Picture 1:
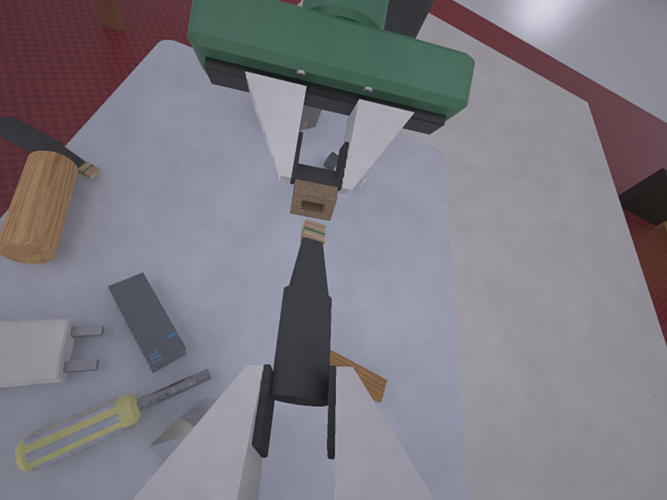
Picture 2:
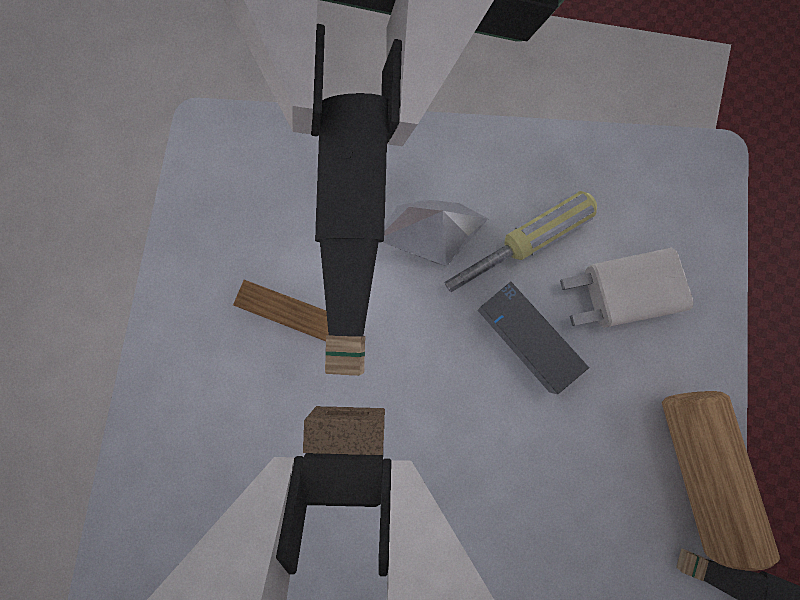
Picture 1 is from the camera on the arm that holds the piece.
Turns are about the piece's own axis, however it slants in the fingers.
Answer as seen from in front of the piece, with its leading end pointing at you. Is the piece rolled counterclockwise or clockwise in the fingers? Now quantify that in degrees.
26.0 degrees counterclockwise
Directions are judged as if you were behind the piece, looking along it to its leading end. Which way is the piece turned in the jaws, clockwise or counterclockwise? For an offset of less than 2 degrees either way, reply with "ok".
Clockwise
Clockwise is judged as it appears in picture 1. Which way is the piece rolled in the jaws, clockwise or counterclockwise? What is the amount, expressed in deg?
26.0 degrees clockwise
